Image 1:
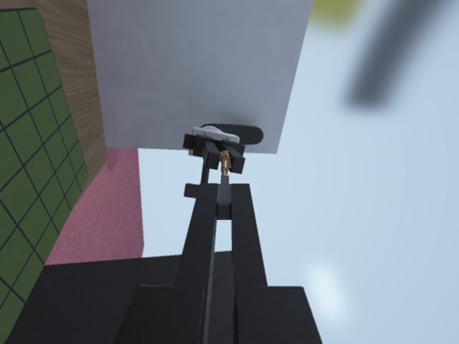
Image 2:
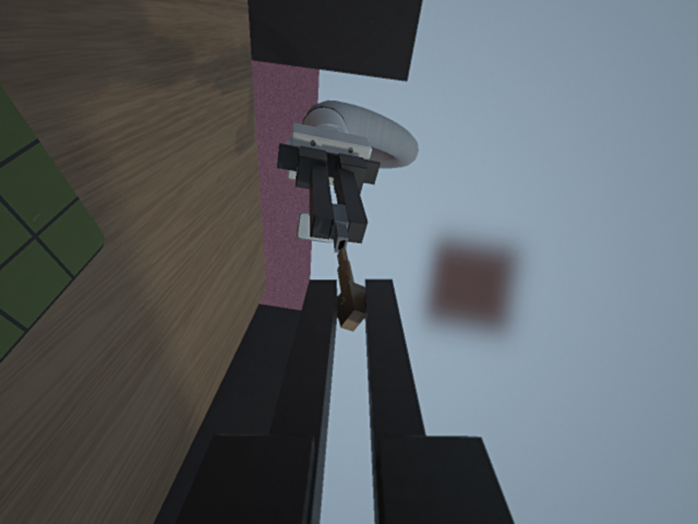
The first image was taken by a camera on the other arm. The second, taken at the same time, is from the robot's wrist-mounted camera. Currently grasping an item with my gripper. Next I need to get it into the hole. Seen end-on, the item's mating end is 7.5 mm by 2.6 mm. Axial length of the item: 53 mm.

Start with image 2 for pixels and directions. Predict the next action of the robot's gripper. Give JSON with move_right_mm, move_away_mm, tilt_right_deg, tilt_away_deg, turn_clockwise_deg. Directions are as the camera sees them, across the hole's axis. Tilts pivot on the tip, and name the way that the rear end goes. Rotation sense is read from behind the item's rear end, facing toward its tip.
{"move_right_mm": 0.9, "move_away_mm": 1.3, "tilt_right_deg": -1, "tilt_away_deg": 1, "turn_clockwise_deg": -18}
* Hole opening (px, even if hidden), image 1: (225, 181)
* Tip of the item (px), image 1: (223, 178)
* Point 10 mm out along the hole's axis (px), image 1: (225, 176)
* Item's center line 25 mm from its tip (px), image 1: (224, 166)
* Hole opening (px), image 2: (341, 245)
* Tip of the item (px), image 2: (340, 252)
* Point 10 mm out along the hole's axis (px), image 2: (342, 255)
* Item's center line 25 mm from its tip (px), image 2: (346, 280)
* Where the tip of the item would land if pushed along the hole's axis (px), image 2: (339, 243)
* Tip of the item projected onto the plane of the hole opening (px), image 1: (223, 182)
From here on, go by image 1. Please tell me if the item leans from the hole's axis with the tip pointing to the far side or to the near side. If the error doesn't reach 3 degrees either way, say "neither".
neither
